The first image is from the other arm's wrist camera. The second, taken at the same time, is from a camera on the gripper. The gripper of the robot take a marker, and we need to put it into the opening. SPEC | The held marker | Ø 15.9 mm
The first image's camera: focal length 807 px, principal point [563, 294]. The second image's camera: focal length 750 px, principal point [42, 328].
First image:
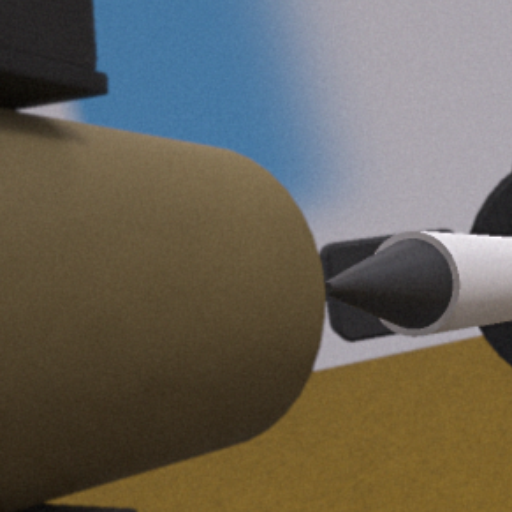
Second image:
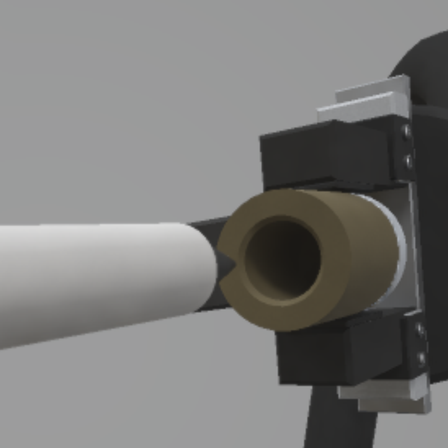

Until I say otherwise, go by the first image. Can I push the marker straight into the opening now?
Yes. It's lined up and straight, so slide it straight in.
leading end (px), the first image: [327, 288]
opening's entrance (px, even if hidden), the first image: [198, 298]
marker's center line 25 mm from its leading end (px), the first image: [425, 283]
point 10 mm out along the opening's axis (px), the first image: [266, 294]
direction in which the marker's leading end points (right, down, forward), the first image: [-0.33, 0.04, -0.94]
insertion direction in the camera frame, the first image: [-0.34, 0.04, -0.94]
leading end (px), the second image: [232, 264]
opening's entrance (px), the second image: [279, 260]
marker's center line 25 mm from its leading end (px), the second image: [162, 271]
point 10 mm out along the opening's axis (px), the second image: [258, 263]
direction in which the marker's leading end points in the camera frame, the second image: [0.66, -0.11, 0.74]
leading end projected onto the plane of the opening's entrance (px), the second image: [280, 259]
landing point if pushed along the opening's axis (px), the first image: [196, 295]
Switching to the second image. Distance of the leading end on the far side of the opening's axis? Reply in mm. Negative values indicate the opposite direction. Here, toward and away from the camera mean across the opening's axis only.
-0.2
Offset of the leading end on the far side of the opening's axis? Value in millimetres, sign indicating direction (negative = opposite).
-0.2
